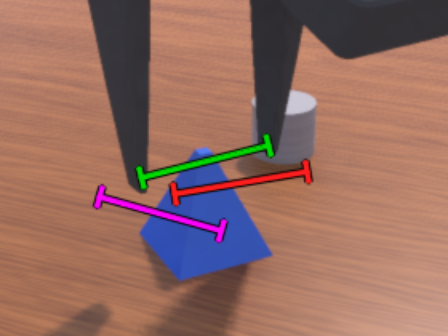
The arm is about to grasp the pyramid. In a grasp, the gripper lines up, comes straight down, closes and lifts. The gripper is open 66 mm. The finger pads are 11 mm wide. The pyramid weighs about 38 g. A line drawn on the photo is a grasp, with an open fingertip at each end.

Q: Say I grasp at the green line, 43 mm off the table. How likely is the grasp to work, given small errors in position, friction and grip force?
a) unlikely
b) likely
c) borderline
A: b
